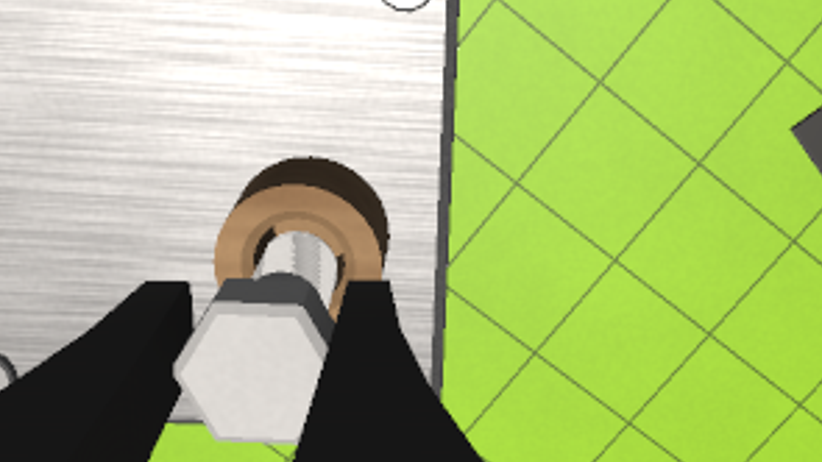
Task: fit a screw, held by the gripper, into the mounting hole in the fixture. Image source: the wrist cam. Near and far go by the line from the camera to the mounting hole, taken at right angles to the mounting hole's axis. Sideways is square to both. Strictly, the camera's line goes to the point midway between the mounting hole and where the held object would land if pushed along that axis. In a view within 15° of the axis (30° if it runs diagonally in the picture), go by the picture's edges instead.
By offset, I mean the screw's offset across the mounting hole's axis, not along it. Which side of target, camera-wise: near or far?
Near.

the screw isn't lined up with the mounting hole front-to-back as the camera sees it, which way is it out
forward, toward the camera
